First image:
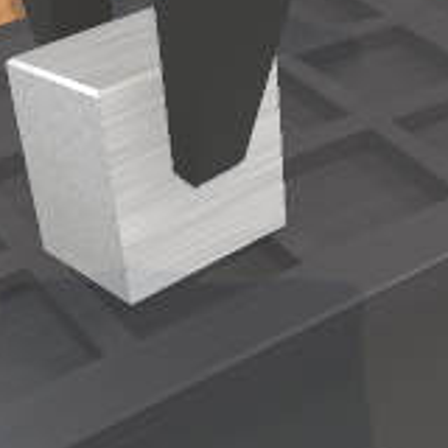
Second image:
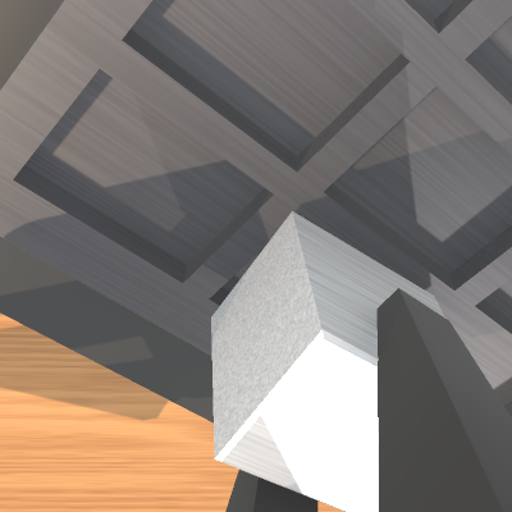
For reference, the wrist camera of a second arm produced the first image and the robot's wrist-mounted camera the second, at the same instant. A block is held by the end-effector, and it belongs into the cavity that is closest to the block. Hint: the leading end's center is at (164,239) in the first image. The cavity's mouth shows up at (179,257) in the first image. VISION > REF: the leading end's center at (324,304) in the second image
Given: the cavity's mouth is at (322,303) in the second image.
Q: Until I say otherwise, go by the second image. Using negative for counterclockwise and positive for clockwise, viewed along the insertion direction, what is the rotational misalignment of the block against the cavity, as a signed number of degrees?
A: -5°
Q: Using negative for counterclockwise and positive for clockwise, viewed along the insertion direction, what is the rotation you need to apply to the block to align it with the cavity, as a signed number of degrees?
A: +5°
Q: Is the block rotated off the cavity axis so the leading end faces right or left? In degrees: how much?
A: Left, 7°
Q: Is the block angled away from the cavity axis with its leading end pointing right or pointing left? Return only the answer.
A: Left
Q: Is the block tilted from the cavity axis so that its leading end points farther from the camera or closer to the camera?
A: Farther
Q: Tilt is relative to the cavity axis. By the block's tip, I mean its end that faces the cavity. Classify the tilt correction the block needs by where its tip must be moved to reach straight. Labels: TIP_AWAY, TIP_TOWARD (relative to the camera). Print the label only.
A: TIP_TOWARD
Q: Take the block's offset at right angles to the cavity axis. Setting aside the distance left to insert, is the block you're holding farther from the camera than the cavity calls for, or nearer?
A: Nearer
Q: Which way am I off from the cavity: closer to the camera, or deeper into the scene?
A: Closer to the camera.
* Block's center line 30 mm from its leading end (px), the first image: (140,55)
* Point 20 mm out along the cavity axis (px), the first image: (179,149)
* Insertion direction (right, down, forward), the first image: [-0.01, 0.60, 0.80]
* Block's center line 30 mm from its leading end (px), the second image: (359,431)
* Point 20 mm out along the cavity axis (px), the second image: (325,394)
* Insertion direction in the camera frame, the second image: [-0.05, -0.60, 0.80]
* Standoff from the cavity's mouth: 2.7 mm
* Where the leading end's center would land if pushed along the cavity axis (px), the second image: (324,293)
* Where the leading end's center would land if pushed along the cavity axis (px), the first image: (164,253)
